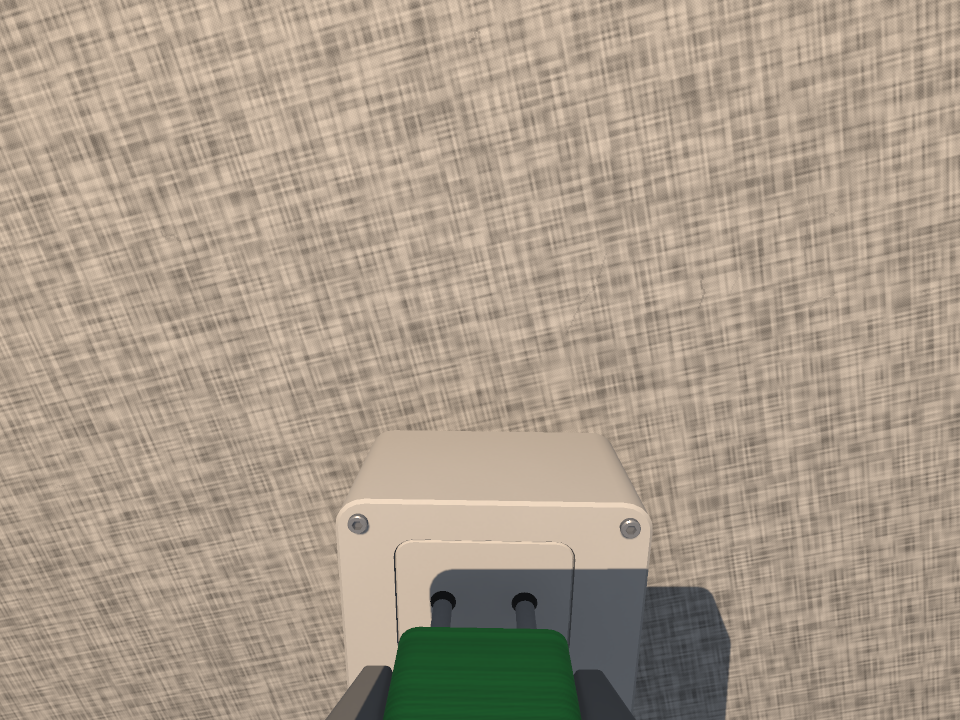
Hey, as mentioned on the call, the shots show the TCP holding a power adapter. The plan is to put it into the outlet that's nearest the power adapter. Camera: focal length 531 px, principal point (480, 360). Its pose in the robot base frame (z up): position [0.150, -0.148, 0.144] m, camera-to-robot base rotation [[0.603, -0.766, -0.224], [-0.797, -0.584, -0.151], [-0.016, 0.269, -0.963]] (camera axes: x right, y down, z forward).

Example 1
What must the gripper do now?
It's lined up and straight, so slide it straight in.

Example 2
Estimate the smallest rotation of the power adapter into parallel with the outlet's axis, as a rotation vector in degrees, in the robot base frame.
[0, 0, 0]

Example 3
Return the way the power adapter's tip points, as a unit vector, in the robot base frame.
[0.00, 0.00, -1.00]

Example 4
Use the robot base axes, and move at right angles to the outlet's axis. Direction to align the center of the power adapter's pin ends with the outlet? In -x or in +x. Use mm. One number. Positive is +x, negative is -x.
0

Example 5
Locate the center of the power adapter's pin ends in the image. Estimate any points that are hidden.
(483, 606)

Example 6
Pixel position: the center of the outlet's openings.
(483, 602)

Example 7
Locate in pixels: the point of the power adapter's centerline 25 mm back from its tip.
(482, 702)

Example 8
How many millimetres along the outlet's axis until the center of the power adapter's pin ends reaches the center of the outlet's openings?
1 mm

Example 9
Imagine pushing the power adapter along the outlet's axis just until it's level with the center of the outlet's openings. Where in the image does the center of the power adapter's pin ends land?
(483, 602)

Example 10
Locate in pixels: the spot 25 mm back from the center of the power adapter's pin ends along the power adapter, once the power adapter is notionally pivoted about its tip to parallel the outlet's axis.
(482, 702)
